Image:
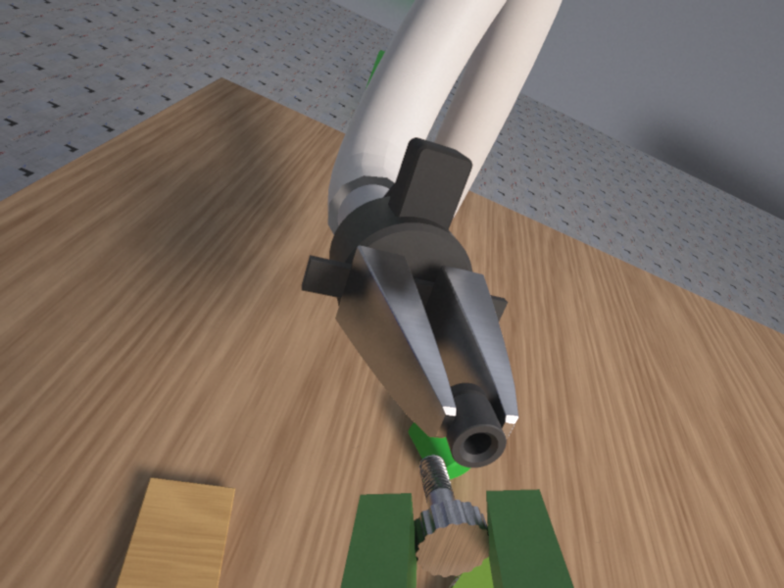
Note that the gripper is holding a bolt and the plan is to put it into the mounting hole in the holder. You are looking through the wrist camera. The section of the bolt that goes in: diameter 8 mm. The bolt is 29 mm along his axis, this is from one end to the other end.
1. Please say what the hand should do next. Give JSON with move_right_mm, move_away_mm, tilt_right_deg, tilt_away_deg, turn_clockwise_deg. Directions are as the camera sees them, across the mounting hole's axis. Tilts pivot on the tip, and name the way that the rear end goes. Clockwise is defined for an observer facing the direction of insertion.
{"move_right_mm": 15.7, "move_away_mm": 9.5, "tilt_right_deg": 0, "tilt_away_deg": 1, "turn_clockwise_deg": 0}

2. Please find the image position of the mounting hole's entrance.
(479, 447)

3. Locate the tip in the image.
(431, 464)

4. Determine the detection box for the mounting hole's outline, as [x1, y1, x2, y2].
[464, 436, 493, 458]

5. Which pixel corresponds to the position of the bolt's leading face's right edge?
(443, 460)

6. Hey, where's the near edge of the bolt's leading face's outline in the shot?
(427, 455)

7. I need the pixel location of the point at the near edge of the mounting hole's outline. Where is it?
(476, 437)

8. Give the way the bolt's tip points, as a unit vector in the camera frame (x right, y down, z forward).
[-0.13, -0.43, 0.89]

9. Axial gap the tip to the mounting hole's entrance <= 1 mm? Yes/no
No

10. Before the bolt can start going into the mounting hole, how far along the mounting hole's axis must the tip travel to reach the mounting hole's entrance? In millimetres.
10 mm

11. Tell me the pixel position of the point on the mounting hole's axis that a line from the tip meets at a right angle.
(488, 470)

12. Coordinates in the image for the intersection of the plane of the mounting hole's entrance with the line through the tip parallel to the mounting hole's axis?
(425, 441)
